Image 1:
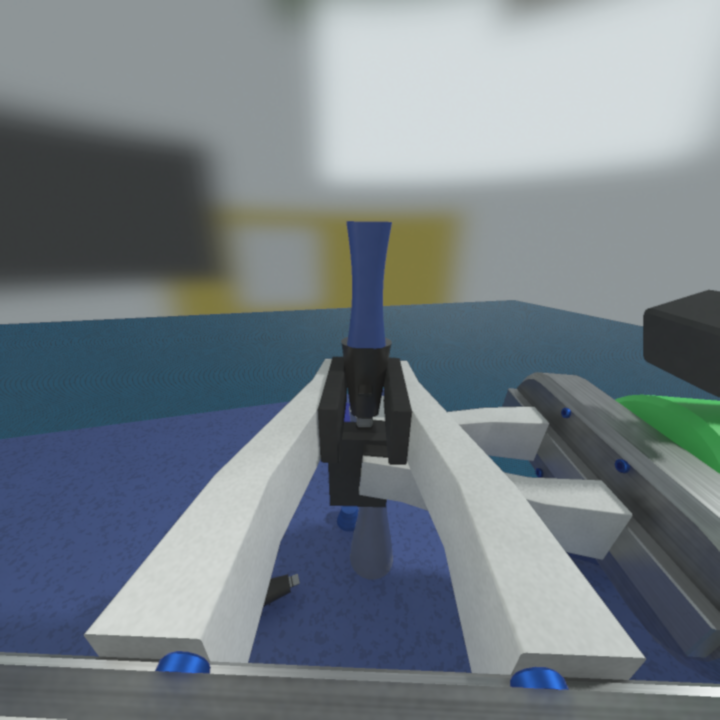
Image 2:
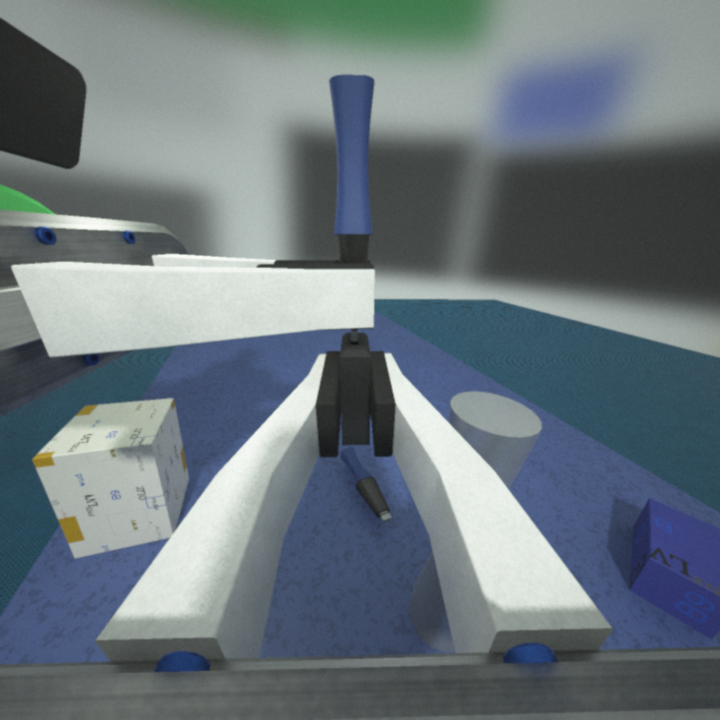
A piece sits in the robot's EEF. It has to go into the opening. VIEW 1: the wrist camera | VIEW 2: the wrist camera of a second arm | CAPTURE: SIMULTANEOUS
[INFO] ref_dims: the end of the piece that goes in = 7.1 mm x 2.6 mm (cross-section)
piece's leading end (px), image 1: (364, 425)
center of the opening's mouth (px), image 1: (364, 427)
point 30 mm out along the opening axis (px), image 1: (365, 364)
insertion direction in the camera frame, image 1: [-0.01, 0.91, 0.42]
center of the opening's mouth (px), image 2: (354, 341)
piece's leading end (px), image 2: (354, 338)
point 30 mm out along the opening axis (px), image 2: (353, 262)
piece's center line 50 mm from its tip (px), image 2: (353, 195)
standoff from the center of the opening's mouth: 1 mm
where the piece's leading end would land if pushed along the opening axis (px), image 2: (354, 341)
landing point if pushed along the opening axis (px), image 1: (364, 427)
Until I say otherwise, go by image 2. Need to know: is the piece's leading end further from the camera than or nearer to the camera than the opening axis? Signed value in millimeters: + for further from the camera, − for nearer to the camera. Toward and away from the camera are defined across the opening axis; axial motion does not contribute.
0
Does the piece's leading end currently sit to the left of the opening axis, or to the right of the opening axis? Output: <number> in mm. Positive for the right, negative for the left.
0
